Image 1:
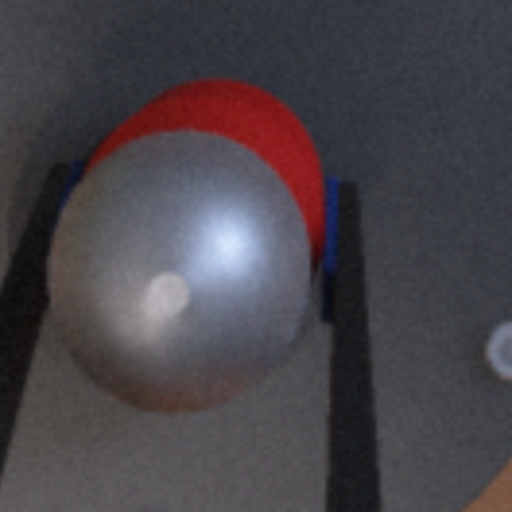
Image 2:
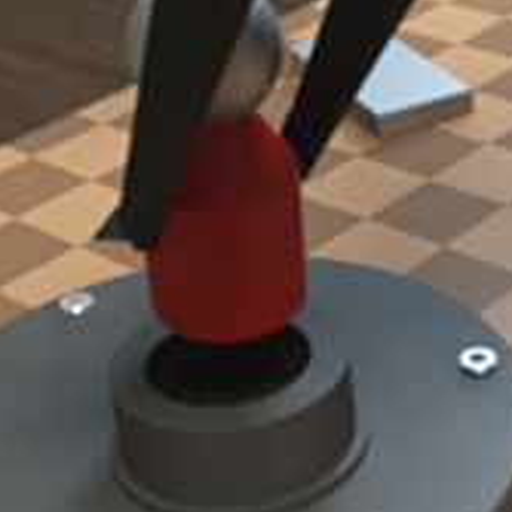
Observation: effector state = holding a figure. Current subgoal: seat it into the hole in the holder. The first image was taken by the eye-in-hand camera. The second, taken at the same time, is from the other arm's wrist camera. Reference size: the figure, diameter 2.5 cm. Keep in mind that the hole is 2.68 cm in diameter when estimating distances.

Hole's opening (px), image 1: x=173, y=228
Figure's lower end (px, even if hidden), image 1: x=213, y=192
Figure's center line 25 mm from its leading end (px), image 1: x=196, y=229
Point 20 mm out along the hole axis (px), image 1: x=157, y=243
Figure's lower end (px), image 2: x=229, y=297
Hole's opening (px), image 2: x=228, y=358
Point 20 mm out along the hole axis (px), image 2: x=211, y=250
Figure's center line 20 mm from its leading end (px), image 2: x=219, y=190
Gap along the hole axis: 7.4 mm
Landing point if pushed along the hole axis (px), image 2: x=235, y=335
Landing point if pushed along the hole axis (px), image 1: x=216, y=188
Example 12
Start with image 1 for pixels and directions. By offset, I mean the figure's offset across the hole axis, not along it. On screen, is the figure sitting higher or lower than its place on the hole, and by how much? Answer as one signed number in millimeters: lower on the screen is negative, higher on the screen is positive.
+4.4 mm
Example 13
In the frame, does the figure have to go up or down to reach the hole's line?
It has to go down in the frame.
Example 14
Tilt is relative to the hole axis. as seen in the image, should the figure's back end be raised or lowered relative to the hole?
it should be raised.
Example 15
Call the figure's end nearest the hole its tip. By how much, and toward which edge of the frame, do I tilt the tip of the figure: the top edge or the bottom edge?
4.8° toward the bottom edge
